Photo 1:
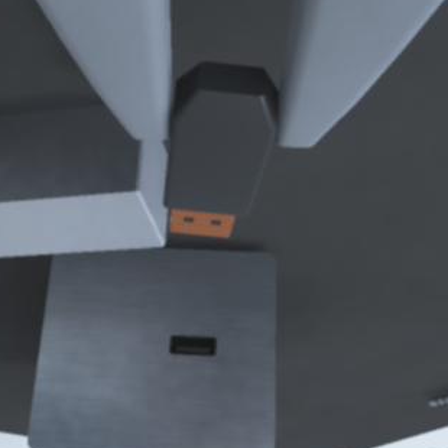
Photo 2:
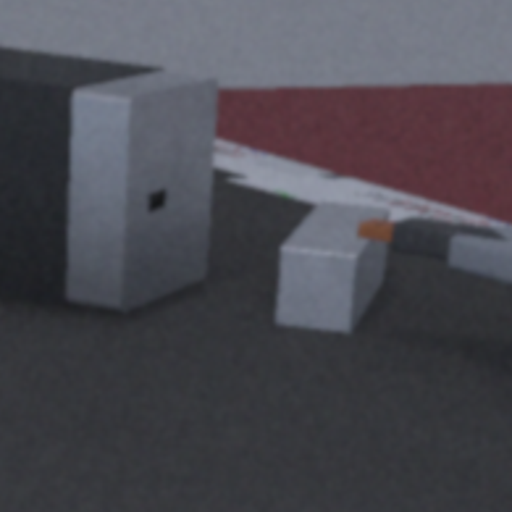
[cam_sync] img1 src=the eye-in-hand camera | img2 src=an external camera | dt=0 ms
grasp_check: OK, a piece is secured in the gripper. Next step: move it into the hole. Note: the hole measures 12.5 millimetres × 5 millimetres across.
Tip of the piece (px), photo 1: (200, 225)
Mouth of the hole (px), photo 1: (192, 345)
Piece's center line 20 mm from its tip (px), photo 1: (212, 169)
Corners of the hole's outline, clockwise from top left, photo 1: (171, 336), (215, 338), (214, 355), (170, 352)
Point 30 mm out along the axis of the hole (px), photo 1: (193, 302)
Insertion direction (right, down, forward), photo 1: [0.04, 0.40, 0.92]
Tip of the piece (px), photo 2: (365, 227)
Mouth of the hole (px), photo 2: (157, 200)
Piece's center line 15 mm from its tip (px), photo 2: (410, 234)
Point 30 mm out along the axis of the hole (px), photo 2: (244, 213)
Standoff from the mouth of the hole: 70.5 mm
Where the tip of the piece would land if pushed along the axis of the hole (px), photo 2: (155, 195)
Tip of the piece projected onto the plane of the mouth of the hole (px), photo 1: (196, 351)

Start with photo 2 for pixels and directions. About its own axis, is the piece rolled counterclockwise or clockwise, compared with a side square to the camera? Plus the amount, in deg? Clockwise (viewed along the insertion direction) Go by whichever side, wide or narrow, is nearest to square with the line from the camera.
Hard to tell from this view: somewhere between 12° clockwise and 18° counterclockwise. I'd look again from closer, or from another side.

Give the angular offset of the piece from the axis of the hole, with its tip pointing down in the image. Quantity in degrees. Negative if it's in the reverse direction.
0

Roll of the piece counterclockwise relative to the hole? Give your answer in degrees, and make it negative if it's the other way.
-1

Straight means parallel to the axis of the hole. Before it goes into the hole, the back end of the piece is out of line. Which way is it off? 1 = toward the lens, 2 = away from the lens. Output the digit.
1

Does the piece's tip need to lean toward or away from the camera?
It needs to lean toward the camera.

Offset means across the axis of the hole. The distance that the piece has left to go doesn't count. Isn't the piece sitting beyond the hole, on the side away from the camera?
No

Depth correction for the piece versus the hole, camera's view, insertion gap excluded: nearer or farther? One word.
farther

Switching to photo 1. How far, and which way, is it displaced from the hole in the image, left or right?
1.1 mm right

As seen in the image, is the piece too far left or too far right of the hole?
Too far right
